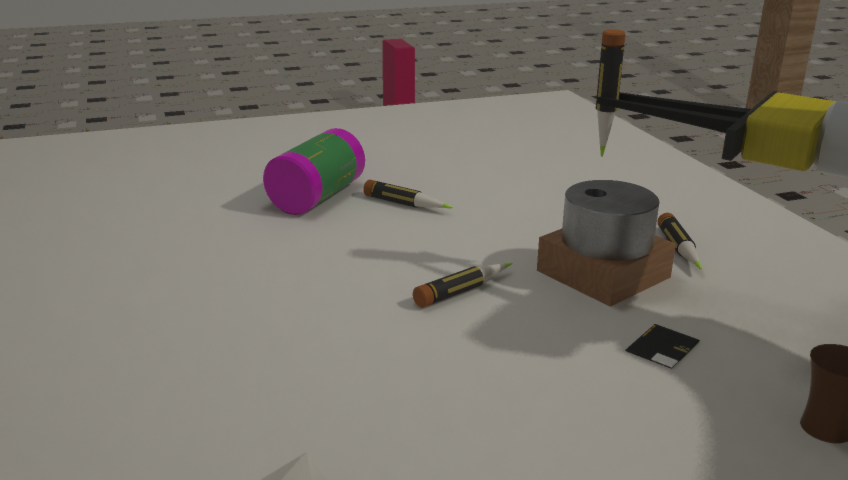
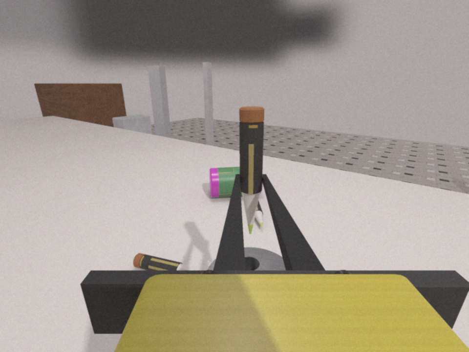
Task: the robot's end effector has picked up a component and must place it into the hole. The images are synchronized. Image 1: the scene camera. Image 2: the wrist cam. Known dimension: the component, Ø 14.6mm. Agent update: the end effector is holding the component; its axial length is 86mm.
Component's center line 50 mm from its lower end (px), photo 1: (608, 85)
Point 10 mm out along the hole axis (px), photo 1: (597, 179)
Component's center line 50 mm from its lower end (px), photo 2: (251, 165)
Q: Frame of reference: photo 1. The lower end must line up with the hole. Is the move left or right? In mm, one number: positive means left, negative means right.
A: +1.7
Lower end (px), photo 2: (250, 233)
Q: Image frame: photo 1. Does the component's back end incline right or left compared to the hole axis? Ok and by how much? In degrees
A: 0 deg
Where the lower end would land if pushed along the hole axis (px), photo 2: (249, 265)
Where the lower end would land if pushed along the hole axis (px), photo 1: (598, 193)
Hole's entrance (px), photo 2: (249, 263)
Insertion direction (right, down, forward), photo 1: [-0.01, 0.90, 0.43]
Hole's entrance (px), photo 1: (595, 192)
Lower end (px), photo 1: (601, 156)
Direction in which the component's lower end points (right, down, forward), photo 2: [0.01, 0.94, 0.35]
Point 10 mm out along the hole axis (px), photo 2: (249, 252)
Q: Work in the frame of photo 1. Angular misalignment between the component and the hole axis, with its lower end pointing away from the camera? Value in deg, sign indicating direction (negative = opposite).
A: +1
